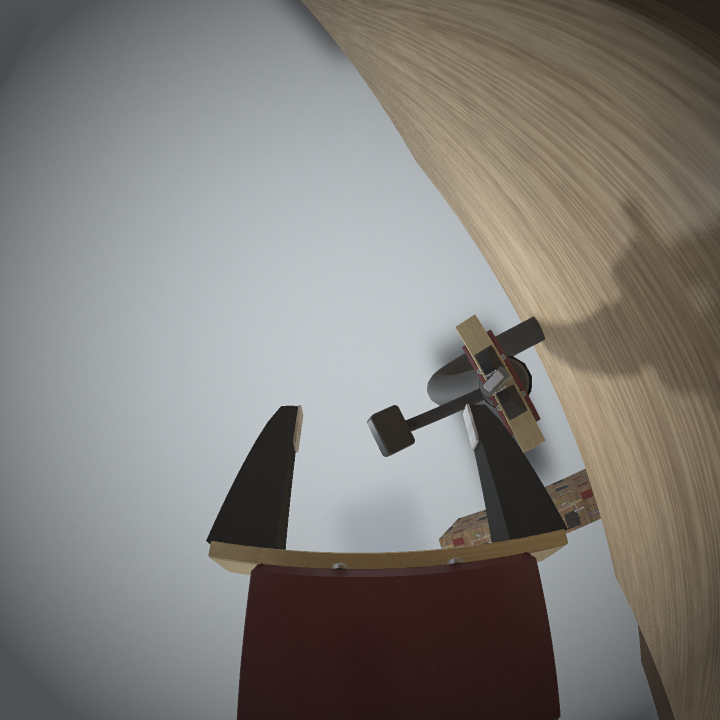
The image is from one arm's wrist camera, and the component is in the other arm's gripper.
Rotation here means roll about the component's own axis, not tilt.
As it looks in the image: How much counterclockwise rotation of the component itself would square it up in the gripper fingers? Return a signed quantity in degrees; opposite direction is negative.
-15

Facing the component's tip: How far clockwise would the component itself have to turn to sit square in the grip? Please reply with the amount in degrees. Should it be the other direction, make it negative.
15

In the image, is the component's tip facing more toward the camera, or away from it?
Toward

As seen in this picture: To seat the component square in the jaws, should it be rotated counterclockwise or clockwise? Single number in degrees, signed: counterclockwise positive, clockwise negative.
-15
